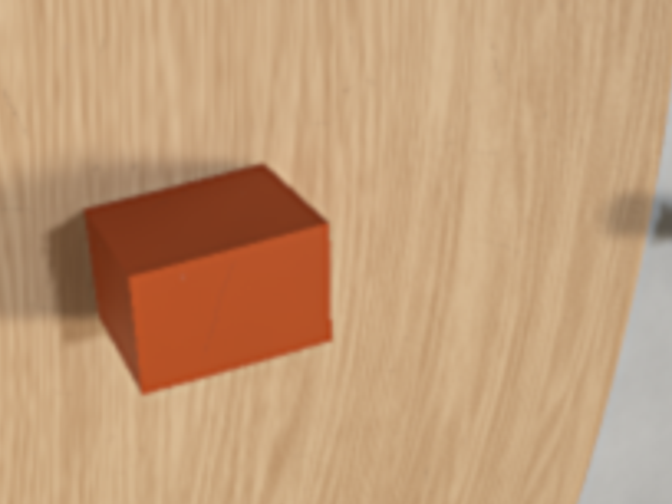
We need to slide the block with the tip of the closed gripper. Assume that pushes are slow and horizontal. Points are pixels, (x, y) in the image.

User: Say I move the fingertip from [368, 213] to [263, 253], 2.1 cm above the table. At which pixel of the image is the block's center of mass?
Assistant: [207, 274]

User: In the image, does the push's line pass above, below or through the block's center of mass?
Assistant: Through it

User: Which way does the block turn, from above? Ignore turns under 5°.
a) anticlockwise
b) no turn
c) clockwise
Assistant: b
